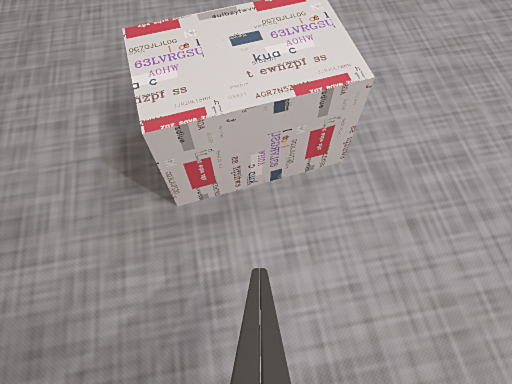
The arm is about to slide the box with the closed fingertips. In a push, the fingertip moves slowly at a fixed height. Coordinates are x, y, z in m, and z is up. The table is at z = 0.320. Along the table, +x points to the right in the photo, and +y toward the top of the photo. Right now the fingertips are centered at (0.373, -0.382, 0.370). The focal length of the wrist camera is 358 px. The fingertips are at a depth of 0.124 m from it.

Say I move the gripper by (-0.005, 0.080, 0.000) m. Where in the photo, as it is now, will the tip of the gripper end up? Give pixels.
(246, 98)

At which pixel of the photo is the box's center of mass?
(245, 102)

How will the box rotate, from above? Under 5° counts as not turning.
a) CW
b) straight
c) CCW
b
